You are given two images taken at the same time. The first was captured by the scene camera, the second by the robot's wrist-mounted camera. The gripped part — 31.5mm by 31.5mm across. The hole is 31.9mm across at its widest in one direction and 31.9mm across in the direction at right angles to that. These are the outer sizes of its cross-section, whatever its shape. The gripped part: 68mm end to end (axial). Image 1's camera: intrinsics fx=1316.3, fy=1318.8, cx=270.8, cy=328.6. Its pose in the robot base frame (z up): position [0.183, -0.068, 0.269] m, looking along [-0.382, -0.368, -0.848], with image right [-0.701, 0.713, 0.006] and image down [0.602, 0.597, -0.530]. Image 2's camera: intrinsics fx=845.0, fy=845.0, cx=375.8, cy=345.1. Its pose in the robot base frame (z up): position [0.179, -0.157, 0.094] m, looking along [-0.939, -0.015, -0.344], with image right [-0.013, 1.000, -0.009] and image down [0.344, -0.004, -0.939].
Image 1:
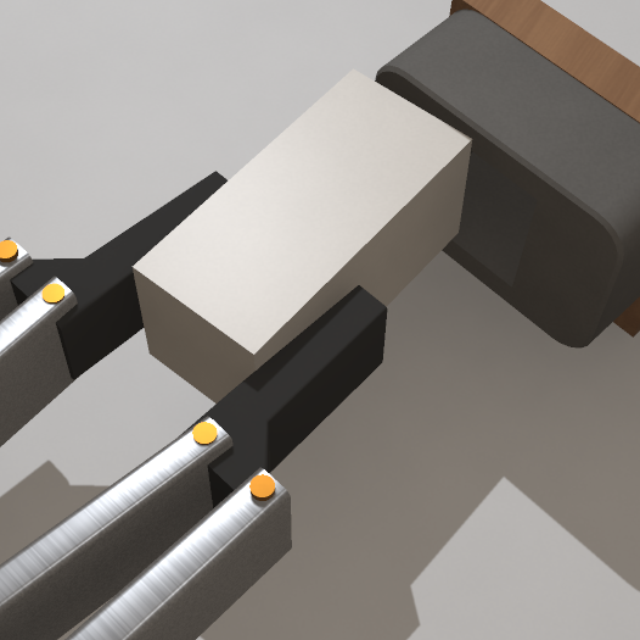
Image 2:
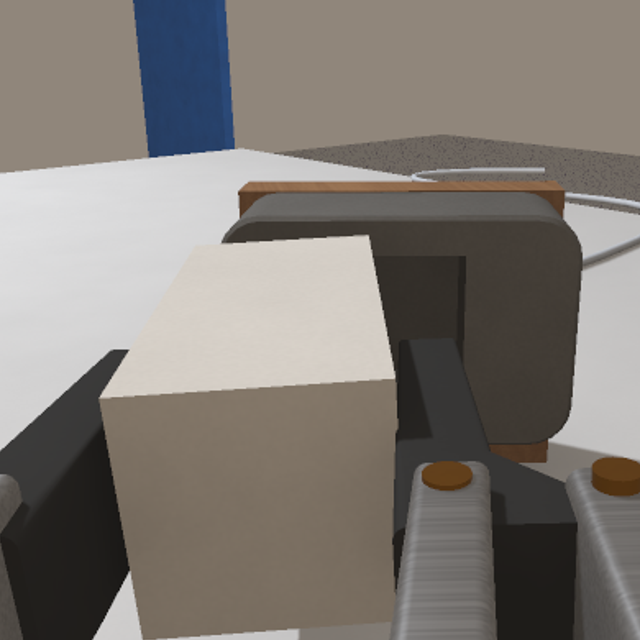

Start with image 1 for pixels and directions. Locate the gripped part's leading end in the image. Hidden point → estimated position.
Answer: [407, 152]

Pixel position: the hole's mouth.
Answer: [468, 202]

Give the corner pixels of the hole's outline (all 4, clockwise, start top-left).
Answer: [421, 113], [537, 200], [512, 287], [407, 205]

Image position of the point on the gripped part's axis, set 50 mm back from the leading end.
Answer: [258, 296]

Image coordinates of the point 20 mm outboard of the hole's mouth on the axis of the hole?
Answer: [405, 254]

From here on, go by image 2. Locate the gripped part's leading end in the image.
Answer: [289, 322]

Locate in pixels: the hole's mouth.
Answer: [380, 337]

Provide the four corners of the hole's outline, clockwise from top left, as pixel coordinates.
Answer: [293, 255], [466, 255], [461, 413], [300, 412]

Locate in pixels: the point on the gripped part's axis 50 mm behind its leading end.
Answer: [272, 442]

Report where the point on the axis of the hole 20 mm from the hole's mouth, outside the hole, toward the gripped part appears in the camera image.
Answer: [376, 376]

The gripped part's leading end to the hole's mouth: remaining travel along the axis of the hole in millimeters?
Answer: 2 mm

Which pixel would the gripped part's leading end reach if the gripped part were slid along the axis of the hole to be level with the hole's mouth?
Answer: [290, 319]

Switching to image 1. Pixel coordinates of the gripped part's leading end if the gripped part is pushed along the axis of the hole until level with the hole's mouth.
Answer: [412, 148]

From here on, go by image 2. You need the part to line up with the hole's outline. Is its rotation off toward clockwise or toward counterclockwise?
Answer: It's off toward counterclockwise.

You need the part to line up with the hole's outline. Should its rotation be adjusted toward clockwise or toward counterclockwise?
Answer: It should be adjusted toward clockwise.

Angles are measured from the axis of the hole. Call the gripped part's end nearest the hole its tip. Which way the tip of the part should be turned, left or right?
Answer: It should be turned to the right.

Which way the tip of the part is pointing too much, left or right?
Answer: It points too much to the left.
